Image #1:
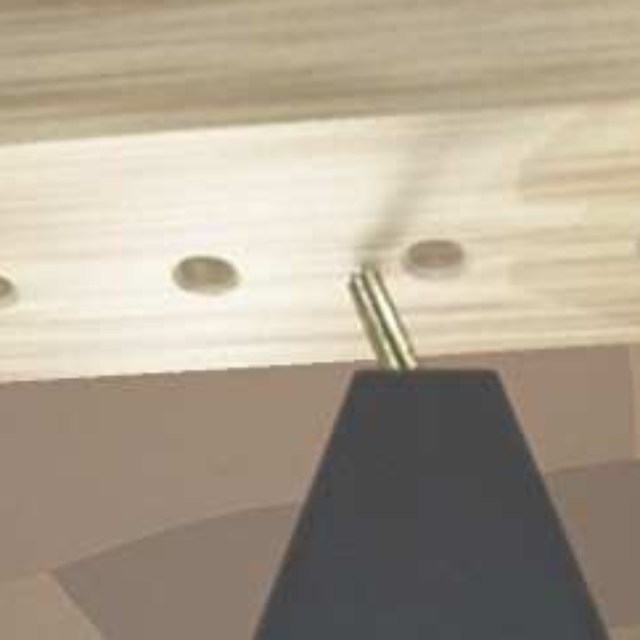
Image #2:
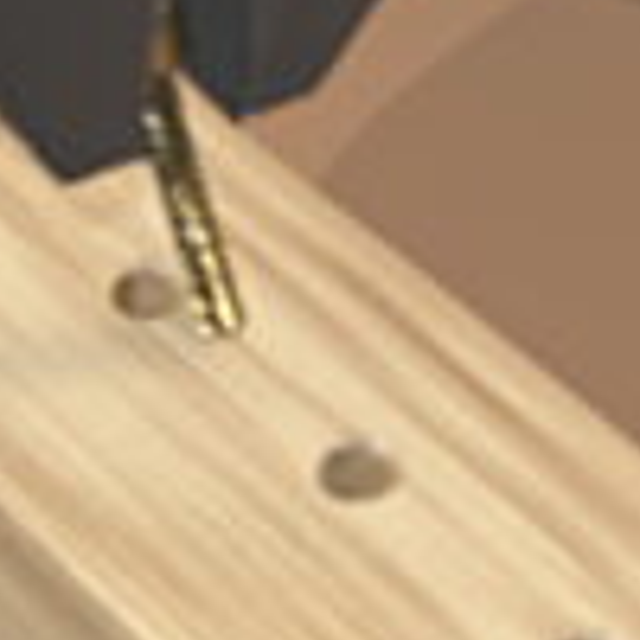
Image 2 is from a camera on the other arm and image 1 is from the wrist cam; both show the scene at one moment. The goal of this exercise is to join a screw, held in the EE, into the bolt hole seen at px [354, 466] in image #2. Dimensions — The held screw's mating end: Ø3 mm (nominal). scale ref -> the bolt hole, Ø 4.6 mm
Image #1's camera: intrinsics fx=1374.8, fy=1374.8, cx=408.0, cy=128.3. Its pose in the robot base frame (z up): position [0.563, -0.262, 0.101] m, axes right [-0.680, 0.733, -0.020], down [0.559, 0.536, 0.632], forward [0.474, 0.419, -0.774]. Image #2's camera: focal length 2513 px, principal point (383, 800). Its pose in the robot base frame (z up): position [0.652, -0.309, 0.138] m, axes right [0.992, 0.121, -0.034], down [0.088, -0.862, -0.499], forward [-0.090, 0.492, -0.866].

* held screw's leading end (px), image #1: (362, 279)
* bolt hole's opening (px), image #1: (206, 276)
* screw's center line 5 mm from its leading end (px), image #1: (381, 323)
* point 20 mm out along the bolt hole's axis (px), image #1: (180, 501)
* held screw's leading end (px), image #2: (224, 327)
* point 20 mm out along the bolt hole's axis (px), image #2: (387, 197)
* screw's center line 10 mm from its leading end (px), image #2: (180, 182)
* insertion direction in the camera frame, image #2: [-0.09, 0.59, 0.80]
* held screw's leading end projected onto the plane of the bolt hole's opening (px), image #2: (224, 335)
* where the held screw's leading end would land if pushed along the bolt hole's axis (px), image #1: (362, 273)
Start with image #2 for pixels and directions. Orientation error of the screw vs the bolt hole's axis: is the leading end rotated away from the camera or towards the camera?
towards
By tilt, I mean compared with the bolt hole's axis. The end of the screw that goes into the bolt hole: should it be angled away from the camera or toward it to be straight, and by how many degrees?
Away from the camera, 10.3°
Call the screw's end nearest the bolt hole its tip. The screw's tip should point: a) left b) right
a
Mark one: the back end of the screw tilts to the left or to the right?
left
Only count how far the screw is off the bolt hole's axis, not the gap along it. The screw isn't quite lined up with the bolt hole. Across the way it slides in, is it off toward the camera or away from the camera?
away
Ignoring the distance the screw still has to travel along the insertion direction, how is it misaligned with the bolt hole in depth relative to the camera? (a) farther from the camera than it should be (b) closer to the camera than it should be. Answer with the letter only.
a
